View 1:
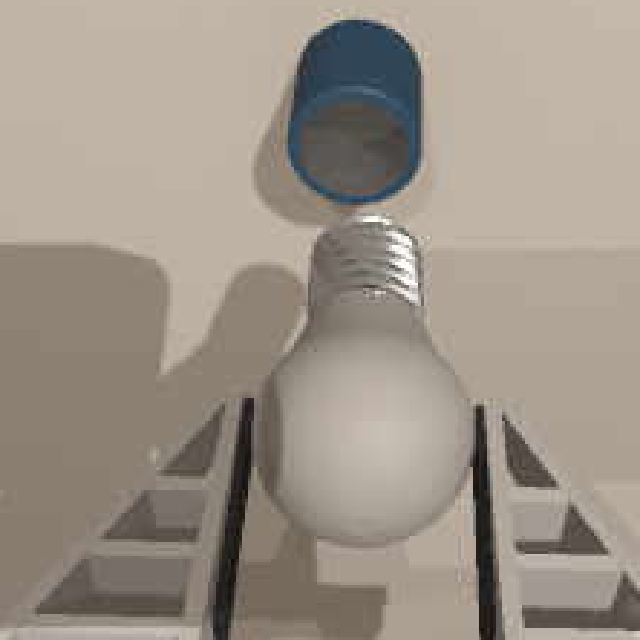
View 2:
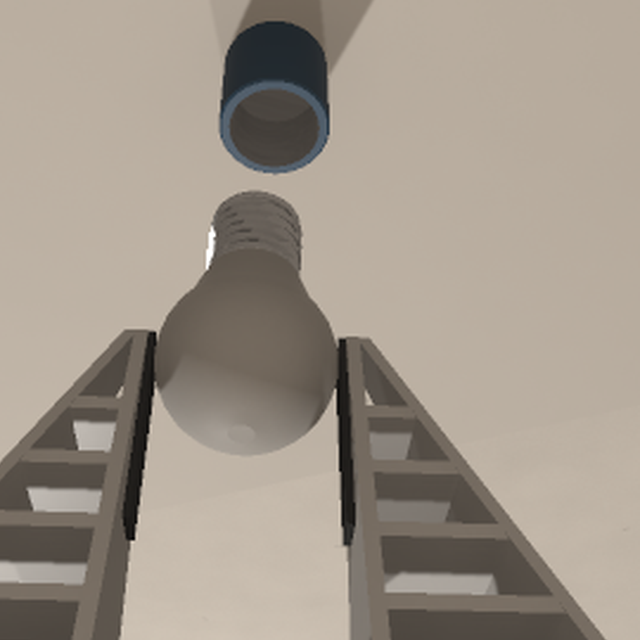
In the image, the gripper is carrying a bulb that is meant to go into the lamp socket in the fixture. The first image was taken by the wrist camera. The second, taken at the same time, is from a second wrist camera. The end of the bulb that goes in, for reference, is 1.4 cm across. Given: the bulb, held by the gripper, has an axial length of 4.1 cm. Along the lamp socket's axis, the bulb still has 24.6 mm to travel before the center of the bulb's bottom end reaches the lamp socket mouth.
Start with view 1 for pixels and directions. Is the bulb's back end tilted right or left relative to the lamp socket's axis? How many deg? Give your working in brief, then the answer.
Leading end at (366, 256)
30 mm back along its center line: (363, 441)
If it were straight, that would be at (357, 434)
The difference has a component of 6.1 px right
At about 9.41 px/mm, that's 6.1 / 9.41 = 0.6 mm
Its back end leans asin(0.6 / 30) = 1° that way, so its leading end points left
=> 1° right
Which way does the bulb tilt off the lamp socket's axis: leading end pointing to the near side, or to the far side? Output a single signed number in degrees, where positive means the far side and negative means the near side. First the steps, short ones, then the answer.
Leading end at (366, 256)
30 mm back along its center line: (363, 441)
If it were straight, that would be at (357, 434)
The difference has a component of 7.1 px to the far side
At about 6.33 px/mm, that's 7.1 / 6.33 = 1.1 mm
Its back end leans asin(1.1 / 30) = 2° that way, so its leading end points to the near side
=> -2
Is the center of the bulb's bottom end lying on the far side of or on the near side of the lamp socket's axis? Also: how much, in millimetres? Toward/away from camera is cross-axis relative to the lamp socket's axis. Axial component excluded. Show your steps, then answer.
View 1: leading end at (366, 256), lamp socket at (354, 150)
View 2: leading end at (256, 226), lamp socket at (274, 129)
Let g be the gap along the axis, d the offset away from view 1's camera, and s the offset to the right in view 1
s ≈ 2.3 mm
In view 1 it looks 12.6 mm out along the axis: 0.55 g + 0.84 d - 0.01 s = 12.6
In view 2 it looks 14.3 mm out along the axis: 0.56 g - 0.83 d - 0.04 s = 14.3
Solving: g = 24.3 mm, d = -0.9 mm
=> 0.9 mm to the near side
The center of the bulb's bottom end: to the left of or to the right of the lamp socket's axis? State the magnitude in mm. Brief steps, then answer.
Leading end at (366, 256), lamp socket at (354, 150)
Gap along the axis ≈ 24.6 mm
Pushed straight in, it lands at (371, 145)
Its miss has a component of 16.7 px right
Scale that way ≈ 7.19 px/mm
Offset = 16.7 / 7.19 = 2.3 mm
=> 2.3 mm right
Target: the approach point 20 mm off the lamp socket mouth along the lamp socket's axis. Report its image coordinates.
(348, 238)
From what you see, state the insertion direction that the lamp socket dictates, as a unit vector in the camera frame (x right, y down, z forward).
[0.00, -0.75, 0.66]
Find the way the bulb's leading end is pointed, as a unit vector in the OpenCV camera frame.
[-0.01, -0.77, 0.63]
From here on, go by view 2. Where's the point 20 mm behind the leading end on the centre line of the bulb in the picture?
(250, 315)
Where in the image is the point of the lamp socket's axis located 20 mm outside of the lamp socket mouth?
(272, 203)
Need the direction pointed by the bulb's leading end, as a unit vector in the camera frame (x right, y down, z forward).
[0.02, -0.73, 0.68]
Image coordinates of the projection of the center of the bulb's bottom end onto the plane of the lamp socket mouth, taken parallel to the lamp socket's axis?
(260, 132)
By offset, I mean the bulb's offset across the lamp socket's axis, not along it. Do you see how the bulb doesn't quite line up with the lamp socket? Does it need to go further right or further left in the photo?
It needs to go further right.
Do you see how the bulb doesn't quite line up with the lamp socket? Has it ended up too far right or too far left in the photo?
It's ended up too far left.
